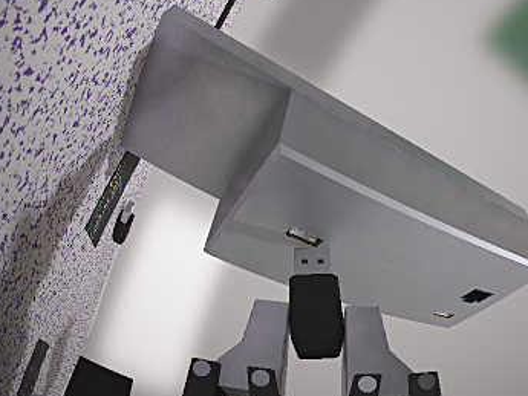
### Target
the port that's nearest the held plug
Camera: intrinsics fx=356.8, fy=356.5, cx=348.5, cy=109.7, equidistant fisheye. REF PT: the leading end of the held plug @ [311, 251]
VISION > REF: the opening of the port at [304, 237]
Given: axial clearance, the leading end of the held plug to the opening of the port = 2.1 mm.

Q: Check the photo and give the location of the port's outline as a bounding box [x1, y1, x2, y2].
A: [284, 226, 323, 247]
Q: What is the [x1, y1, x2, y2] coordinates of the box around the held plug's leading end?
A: [293, 246, 329, 254]
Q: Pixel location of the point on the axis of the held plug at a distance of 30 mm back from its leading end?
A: [317, 332]
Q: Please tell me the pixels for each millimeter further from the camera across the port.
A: 1.8
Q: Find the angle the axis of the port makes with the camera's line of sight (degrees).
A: 53.6°
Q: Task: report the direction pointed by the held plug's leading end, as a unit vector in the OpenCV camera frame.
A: [-0.12, -0.55, 0.83]
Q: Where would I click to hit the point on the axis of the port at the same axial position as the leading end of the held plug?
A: [303, 242]
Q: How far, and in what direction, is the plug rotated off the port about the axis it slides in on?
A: 29.7 degrees counterclockwise
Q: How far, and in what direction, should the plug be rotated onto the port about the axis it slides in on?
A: 29.7 degrees clockwise
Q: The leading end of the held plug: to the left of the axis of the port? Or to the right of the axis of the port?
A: right
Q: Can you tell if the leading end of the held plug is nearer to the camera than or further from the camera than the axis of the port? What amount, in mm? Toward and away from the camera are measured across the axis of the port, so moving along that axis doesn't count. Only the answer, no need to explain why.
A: further, 5 mm
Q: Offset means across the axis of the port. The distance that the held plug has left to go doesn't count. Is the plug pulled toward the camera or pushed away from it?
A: pushed
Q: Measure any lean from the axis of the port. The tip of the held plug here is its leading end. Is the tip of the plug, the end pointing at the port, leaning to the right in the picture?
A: No
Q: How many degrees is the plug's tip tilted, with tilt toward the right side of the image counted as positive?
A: -6.3°
